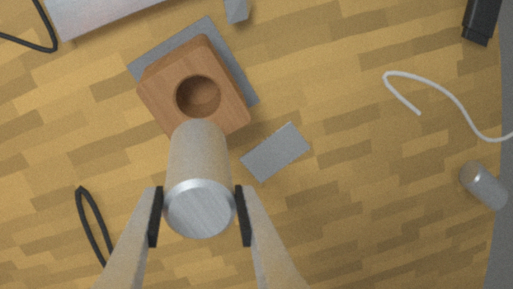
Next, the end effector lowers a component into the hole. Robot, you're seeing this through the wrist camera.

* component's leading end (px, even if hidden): (198, 142)
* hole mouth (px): (198, 98)
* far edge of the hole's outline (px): (198, 119)
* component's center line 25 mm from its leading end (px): (198, 170)
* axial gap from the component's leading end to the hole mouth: 48.2 mm
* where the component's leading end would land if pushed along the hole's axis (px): (197, 105)
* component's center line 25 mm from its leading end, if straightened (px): (198, 170)
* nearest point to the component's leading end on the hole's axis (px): (199, 134)
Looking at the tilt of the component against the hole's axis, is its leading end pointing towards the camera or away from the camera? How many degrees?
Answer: 0.0°
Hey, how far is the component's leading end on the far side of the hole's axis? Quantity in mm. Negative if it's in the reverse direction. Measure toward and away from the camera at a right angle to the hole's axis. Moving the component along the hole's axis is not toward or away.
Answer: 4.1
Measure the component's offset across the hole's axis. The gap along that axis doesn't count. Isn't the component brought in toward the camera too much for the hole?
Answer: No
